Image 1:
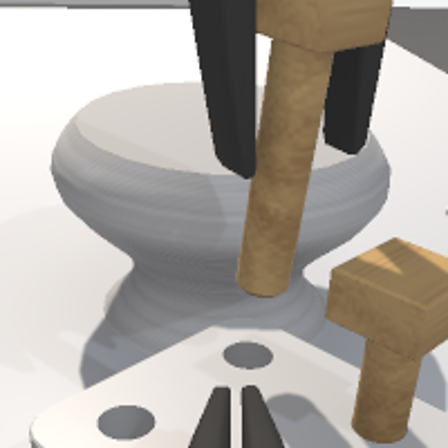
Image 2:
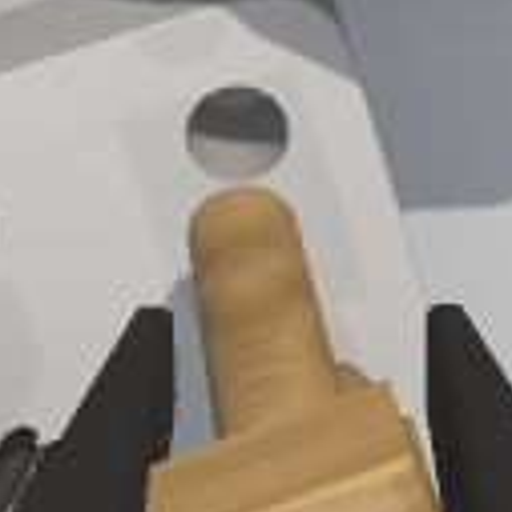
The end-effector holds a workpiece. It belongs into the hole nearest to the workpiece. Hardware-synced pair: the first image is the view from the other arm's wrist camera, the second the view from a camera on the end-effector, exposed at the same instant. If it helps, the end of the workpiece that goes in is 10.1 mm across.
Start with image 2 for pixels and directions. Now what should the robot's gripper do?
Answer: Tilt the workpiece's tail end 4 degrees to the left and 4 degrees toward the viewer, pivoting on its tip. Shift the workpiece 3.1 mm toward the viewer. Then slide it straight in.
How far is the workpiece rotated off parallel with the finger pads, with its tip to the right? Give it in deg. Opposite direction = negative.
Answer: -7
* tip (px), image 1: (261,288)
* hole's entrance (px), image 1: (248,355)
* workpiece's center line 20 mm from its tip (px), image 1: (278,188)
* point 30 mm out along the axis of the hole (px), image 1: (257,217)
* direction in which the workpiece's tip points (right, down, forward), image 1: [-0.14, 0.78, 0.61]
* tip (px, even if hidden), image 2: (241,228)
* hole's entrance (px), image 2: (237,134)
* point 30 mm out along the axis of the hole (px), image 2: (245,255)
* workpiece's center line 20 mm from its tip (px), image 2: (263,336)
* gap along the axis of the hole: 16.9 mm
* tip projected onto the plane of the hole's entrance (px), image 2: (237,163)
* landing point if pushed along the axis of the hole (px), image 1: (255,362)
